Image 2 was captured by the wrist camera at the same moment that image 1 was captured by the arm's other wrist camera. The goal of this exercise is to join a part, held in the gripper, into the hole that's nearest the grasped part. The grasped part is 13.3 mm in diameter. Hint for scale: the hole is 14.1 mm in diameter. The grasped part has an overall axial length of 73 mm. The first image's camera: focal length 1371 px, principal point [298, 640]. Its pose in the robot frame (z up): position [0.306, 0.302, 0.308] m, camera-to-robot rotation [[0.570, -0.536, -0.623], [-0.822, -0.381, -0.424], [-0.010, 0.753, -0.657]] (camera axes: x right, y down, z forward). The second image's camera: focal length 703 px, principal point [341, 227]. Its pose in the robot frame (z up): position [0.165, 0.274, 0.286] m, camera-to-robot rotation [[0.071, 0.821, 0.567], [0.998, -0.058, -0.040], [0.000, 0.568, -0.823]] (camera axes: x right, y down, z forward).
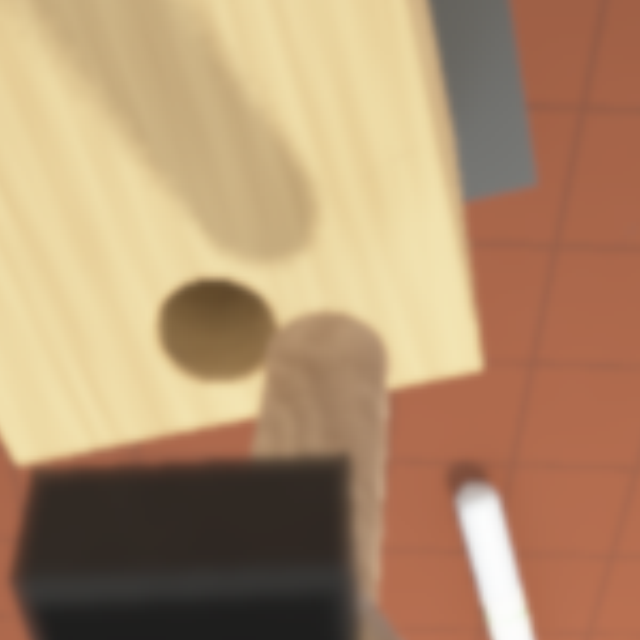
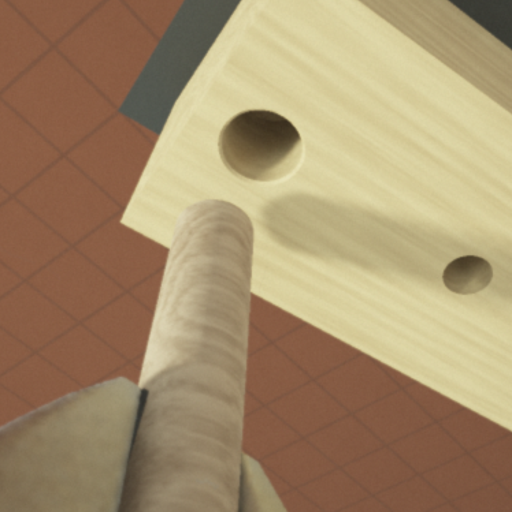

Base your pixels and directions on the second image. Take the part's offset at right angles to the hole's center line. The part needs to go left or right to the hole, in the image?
Right
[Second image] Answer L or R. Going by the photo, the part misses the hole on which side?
L
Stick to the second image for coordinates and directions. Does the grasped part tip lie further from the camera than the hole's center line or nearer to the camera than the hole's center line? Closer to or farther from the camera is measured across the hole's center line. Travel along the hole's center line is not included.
further
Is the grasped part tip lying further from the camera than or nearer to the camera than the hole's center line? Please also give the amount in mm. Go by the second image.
12 mm further
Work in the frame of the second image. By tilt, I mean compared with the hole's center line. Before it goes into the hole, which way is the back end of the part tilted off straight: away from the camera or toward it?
The back end is tilted 2° toward the camera.
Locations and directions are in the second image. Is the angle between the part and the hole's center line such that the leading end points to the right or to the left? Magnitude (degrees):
4° left
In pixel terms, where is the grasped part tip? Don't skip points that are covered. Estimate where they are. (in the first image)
[329, 352]
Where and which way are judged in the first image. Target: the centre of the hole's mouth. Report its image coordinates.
[215, 332]
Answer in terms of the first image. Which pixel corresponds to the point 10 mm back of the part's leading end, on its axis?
[323, 409]
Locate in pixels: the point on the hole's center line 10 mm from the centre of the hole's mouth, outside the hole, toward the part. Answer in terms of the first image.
[211, 387]
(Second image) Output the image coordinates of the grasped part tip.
[215, 226]
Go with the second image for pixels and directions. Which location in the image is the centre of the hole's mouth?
[261, 148]
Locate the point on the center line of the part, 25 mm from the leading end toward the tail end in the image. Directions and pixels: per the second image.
[201, 322]
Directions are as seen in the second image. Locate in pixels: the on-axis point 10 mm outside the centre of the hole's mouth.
[256, 177]
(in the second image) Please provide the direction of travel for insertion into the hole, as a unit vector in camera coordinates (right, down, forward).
[0.00, -0.57, 0.82]
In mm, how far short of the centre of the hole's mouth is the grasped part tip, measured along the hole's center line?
8 mm
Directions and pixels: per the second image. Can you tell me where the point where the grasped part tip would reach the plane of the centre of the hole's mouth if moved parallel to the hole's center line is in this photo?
[222, 200]
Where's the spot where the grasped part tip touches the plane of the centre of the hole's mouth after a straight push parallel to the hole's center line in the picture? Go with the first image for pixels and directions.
[328, 307]
